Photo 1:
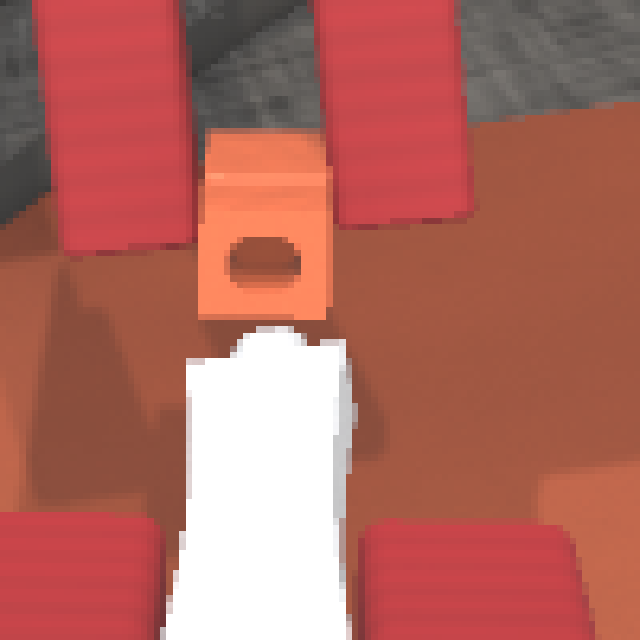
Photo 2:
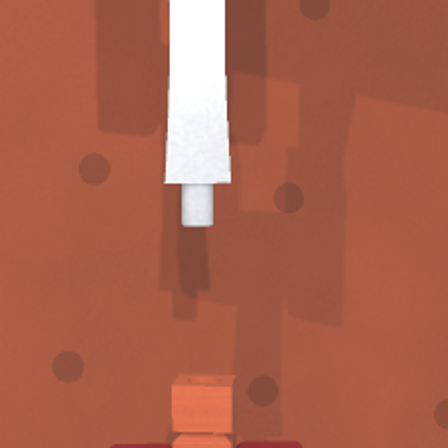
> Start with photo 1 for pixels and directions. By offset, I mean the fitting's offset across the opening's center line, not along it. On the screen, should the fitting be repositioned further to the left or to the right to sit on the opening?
It should be repositioned further to the left.
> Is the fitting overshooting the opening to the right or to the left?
right
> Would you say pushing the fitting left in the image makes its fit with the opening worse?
No
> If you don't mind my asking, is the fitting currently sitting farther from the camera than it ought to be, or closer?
closer
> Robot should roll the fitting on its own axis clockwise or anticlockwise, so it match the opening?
clockwise
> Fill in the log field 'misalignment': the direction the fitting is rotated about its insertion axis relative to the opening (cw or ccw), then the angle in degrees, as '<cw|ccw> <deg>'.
ccw 10
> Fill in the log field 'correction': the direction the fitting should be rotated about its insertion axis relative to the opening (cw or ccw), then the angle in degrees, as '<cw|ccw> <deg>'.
cw 10
